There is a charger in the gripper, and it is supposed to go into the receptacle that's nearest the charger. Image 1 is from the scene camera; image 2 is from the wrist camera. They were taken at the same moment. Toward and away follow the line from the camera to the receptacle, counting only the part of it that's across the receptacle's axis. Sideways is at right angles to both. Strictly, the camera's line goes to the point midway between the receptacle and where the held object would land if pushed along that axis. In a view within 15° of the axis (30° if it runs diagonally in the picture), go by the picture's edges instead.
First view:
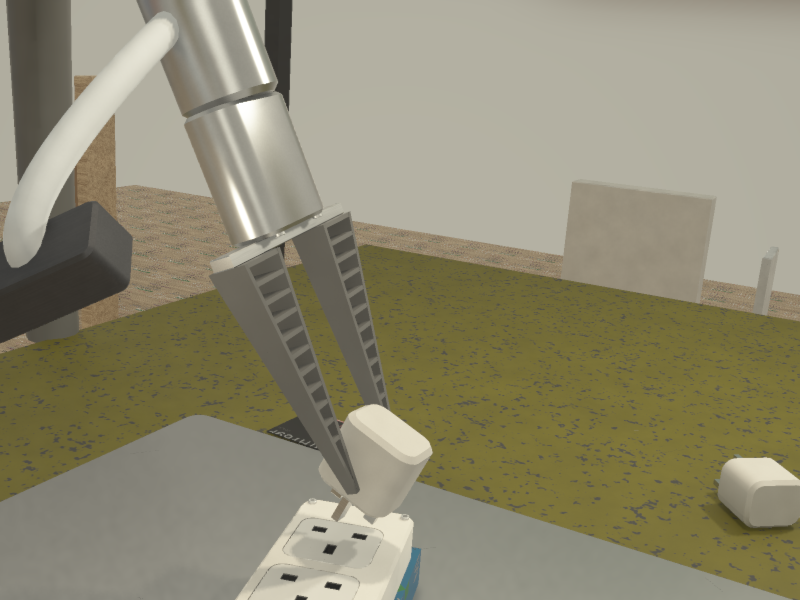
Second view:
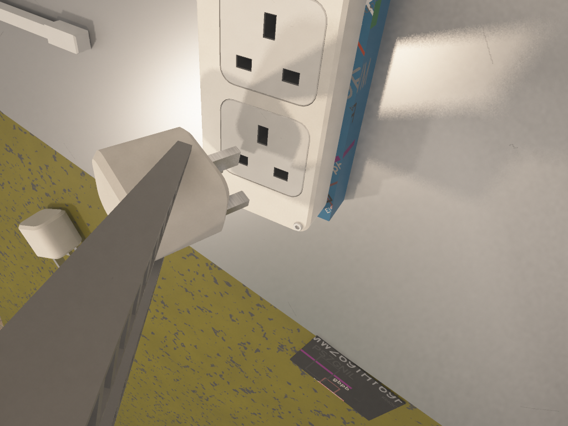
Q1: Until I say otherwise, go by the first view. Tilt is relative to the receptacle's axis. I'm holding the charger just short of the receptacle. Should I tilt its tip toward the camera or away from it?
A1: Toward the camera.
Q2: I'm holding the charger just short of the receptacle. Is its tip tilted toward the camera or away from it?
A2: Away from the camera.
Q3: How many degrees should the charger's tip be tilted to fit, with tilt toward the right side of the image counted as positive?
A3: 24°
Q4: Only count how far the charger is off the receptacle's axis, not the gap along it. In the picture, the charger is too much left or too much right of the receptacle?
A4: Too much right
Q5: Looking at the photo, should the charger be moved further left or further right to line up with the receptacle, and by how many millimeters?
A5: Further left, 4 mm
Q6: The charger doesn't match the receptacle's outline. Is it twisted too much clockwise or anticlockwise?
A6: clockwise
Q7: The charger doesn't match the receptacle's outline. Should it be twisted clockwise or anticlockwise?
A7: anticlockwise
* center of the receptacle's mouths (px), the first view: (334, 541)
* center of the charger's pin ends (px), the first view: (344, 513)
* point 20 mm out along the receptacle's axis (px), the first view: (336, 507)
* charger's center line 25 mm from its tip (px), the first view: (366, 475)
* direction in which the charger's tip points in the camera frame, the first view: [-0.47, 0.83, 0.30]
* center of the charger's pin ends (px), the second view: (235, 167)
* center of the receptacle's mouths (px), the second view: (261, 149)
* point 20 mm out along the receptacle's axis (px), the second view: (238, 170)
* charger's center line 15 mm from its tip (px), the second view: (206, 177)
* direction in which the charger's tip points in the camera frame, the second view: [0.79, -0.36, 0.50]
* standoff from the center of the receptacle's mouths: 16 mm
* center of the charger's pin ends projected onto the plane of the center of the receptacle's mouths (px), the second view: (254, 151)
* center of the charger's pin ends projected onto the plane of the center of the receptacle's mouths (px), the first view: (342, 541)
